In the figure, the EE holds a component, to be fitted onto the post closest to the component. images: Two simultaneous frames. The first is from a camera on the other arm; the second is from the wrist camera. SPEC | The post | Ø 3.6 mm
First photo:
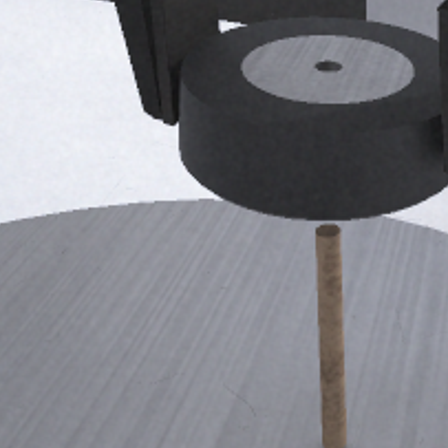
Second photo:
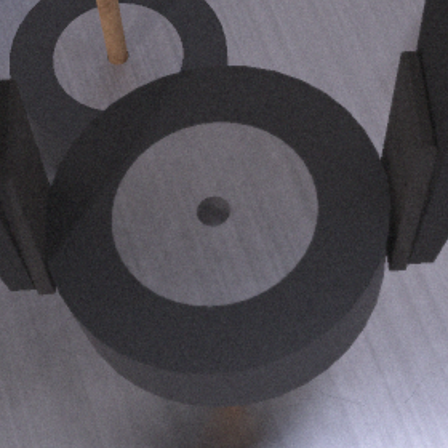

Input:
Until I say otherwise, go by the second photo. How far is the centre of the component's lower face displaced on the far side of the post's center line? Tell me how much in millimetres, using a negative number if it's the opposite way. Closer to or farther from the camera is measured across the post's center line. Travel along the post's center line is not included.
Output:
0.1
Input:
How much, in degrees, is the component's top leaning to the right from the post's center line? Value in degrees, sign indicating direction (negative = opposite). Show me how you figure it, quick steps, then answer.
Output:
Lower end at (224, 260)
10 mm back along its center line: (215, 219)
If it were straight, that would be at (222, 218)
The difference has a component of 7.3 px to the left
At about 8.63 px/mm, that's 7.3 / 8.63 = 0.8 mm
Its top leans asin(0.8 / 10) = 5° that way, so its lower end points to the right
Final answer: -5
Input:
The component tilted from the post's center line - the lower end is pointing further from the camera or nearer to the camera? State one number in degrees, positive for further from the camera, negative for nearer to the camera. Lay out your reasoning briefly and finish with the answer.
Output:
If it were straight, the component would be seen about 29° from end-on
It's seen about 29° from end-on
Its top leans 29 - 29 = 0°
Final answer: 0
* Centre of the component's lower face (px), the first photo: (324, 145)
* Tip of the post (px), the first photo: (328, 230)
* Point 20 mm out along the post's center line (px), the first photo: (323, 96)
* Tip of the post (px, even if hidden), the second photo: (226, 305)
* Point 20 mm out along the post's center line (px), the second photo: (222, 231)
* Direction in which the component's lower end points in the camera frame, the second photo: [0.11, 0.30, 0.95]
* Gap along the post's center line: 12.8 mm
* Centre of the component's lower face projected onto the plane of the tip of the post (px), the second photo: (227, 304)
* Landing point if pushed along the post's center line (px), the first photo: (327, 230)
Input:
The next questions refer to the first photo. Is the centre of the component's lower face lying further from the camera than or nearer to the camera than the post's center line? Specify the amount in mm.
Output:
0.0 mm
